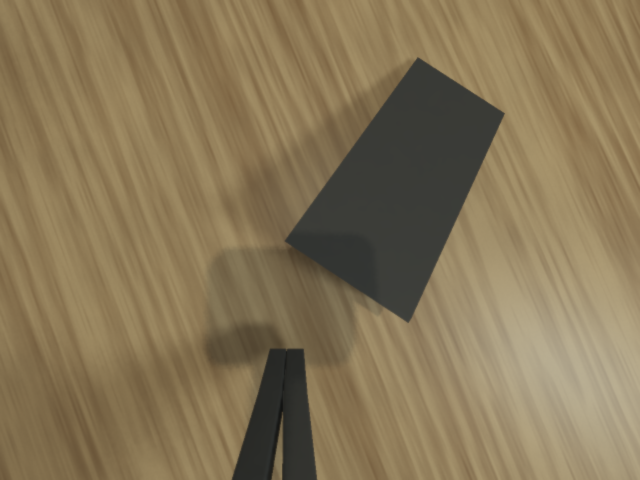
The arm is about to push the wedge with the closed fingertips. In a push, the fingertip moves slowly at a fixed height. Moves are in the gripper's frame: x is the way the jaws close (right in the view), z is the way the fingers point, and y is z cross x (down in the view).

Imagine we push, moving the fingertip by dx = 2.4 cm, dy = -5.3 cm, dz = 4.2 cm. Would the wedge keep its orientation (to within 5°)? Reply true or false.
false

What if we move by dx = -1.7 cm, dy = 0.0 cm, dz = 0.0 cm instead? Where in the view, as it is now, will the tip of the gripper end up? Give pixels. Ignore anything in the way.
[248, 355]

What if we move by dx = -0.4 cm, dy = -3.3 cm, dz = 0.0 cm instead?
[272, 305]

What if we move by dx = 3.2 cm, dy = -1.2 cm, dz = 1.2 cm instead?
[359, 316]
